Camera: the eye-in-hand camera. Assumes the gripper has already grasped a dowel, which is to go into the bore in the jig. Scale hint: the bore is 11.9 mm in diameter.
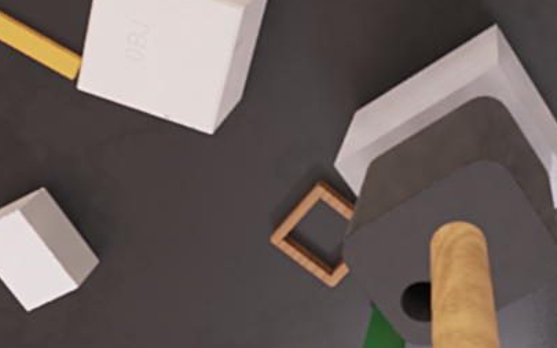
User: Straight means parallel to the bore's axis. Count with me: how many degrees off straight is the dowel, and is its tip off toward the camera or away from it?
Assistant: 2 degrees, toward the camera.
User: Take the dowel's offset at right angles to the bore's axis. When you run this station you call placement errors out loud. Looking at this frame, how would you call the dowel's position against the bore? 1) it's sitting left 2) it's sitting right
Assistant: 2
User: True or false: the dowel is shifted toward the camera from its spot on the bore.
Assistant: True
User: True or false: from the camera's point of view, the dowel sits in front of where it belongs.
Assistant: True
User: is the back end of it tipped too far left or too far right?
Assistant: right
